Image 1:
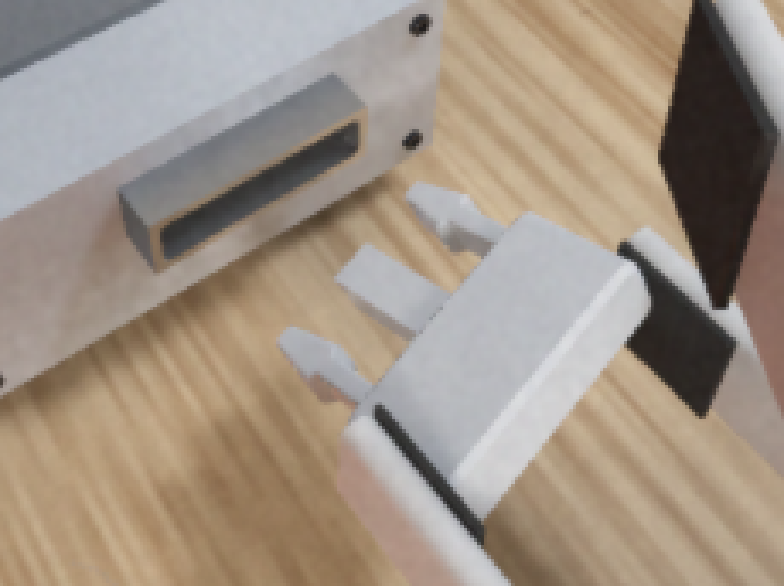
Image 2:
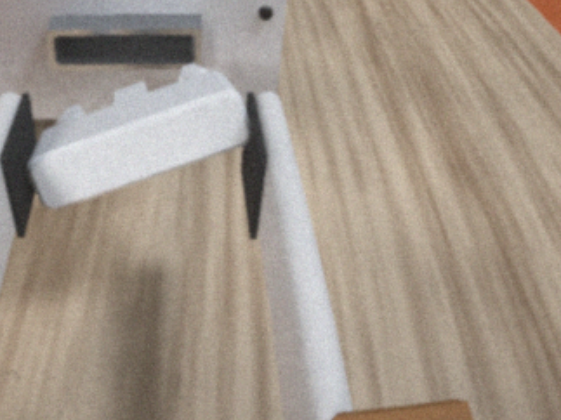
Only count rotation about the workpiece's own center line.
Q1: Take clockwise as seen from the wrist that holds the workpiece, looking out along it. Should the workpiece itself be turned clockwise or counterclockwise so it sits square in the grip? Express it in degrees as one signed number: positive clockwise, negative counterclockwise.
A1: 19
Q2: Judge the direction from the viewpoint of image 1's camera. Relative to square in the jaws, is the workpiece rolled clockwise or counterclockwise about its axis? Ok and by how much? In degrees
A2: counterclockwise, 19 degrees
